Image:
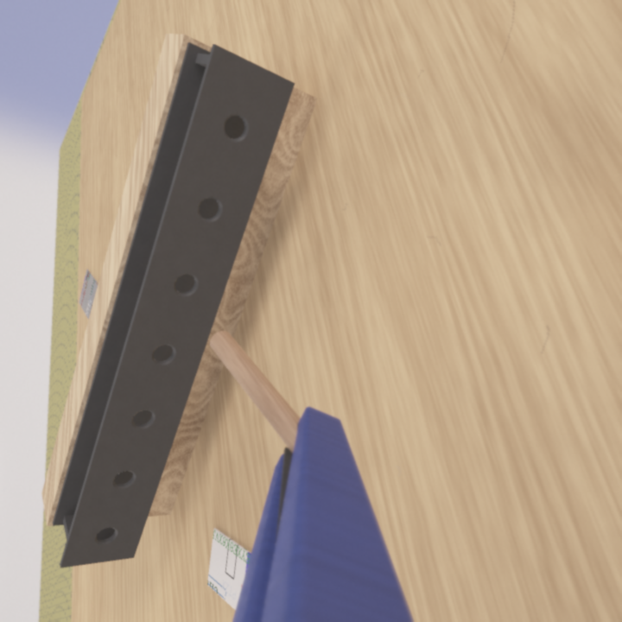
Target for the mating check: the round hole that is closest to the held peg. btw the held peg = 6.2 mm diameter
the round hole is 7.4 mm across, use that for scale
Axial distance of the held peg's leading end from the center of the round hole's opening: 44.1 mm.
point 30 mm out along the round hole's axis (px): [218, 322]
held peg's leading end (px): [220, 340]

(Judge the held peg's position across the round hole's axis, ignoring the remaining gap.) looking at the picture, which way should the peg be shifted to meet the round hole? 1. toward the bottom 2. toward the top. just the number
1

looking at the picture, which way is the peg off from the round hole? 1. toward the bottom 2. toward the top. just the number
2
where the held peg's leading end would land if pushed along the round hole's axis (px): [172, 281]
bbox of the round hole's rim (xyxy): [175, 275, 196, 294]
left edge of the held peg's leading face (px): [209, 343]
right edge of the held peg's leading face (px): [230, 337]
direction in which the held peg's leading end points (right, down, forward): [-0.54, -0.49, 0.69]

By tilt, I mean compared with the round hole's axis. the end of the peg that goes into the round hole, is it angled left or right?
left

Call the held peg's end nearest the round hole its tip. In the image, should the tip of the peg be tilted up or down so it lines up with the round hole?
down

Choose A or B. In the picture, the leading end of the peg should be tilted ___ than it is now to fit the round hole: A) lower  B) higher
A
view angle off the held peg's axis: 42°

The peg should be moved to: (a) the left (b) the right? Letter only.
b

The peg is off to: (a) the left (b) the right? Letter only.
a
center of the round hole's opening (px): [186, 285]
